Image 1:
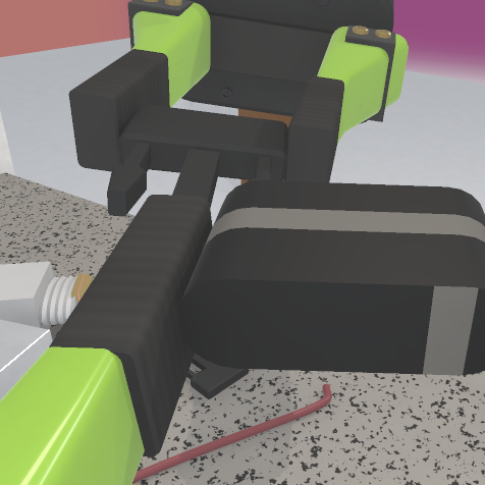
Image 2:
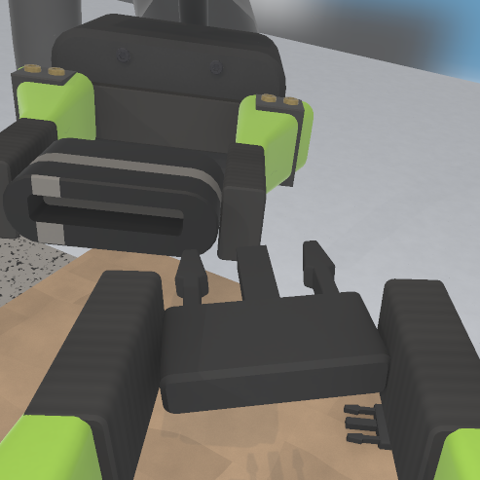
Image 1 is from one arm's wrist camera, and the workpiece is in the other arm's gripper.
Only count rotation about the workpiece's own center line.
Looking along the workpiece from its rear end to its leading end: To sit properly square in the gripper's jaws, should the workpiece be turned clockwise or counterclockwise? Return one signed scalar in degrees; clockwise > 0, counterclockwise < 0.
+2
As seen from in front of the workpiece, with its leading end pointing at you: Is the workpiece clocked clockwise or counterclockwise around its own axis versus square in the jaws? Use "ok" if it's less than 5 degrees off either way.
ok
